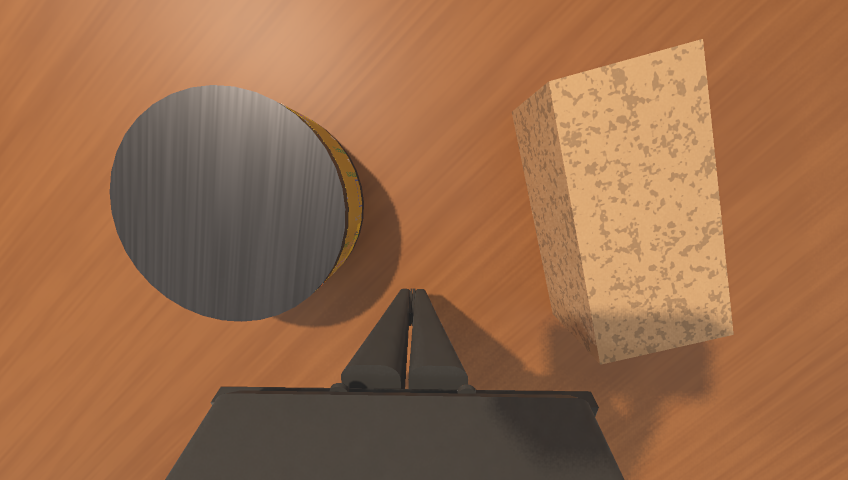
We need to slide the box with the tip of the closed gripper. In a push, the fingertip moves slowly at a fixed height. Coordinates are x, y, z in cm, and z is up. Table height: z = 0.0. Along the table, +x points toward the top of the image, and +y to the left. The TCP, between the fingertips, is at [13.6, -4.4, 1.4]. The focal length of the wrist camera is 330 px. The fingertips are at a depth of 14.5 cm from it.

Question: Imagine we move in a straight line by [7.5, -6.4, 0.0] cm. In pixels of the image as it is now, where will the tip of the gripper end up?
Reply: [572, 115]

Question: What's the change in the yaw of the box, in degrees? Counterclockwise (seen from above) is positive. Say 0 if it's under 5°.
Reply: -30

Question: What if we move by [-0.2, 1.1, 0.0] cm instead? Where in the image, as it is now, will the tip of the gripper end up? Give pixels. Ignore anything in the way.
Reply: [387, 298]

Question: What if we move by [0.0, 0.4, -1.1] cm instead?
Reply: [405, 286]

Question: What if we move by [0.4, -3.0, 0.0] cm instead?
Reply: [482, 286]

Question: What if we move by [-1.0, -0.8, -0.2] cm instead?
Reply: [431, 314]
